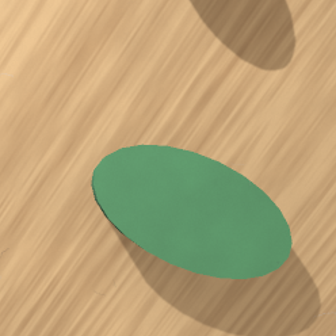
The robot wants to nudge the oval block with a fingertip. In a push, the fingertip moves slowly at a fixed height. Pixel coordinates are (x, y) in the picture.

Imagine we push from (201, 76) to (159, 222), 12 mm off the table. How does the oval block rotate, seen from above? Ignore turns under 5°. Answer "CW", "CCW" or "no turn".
CCW
